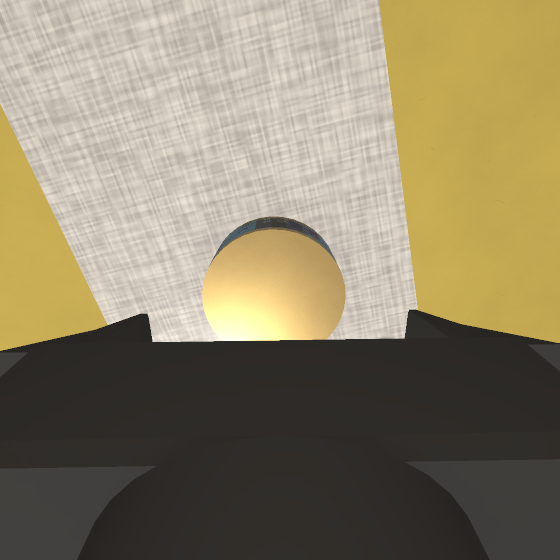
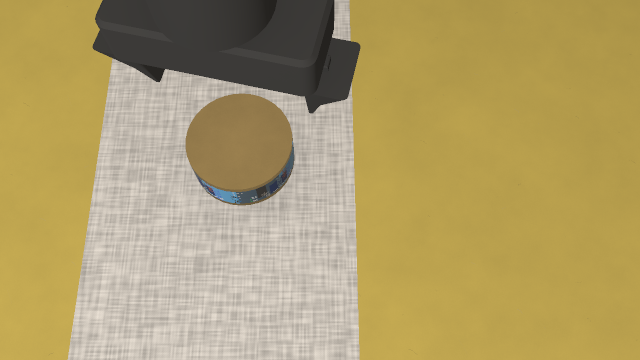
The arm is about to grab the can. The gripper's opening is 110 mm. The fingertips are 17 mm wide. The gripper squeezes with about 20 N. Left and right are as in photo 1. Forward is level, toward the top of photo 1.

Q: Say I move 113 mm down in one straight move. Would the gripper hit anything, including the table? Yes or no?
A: Yes
